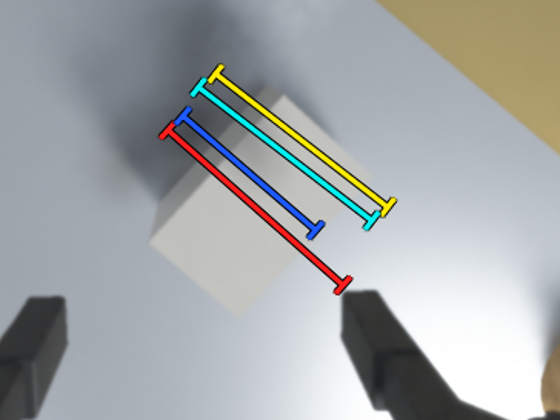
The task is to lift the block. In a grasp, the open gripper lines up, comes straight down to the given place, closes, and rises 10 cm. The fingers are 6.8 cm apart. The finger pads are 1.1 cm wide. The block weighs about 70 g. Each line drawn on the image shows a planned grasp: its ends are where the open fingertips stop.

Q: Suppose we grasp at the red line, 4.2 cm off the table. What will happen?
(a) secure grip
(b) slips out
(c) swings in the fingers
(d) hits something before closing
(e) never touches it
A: e
